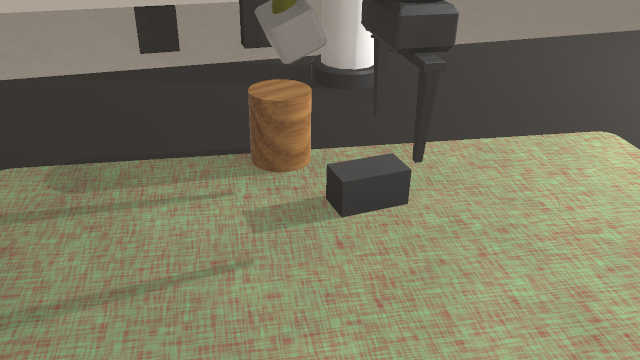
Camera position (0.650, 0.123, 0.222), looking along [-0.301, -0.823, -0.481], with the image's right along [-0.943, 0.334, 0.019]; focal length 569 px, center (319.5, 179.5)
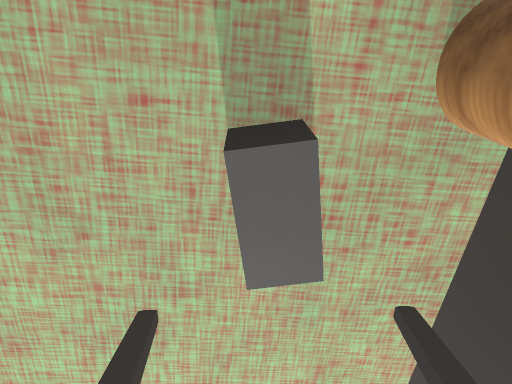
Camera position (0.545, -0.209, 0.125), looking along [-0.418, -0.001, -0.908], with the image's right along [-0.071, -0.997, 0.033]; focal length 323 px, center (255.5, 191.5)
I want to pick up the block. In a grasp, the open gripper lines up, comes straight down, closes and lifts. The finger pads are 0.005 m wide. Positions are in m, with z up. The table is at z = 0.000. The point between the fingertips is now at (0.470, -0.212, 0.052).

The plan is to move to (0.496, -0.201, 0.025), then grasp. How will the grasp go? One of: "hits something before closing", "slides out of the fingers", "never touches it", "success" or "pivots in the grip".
success

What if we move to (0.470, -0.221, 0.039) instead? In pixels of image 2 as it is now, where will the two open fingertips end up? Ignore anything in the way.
(193, 283) and (404, 280)

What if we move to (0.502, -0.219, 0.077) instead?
(129, 283) and (501, 279)

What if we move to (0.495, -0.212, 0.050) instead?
(141, 242) and (401, 240)

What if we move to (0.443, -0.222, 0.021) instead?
(211, 304) and (380, 301)

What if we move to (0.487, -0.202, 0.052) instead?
(108, 273) and (364, 270)

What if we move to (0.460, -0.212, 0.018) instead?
(183, 269) and (356, 267)
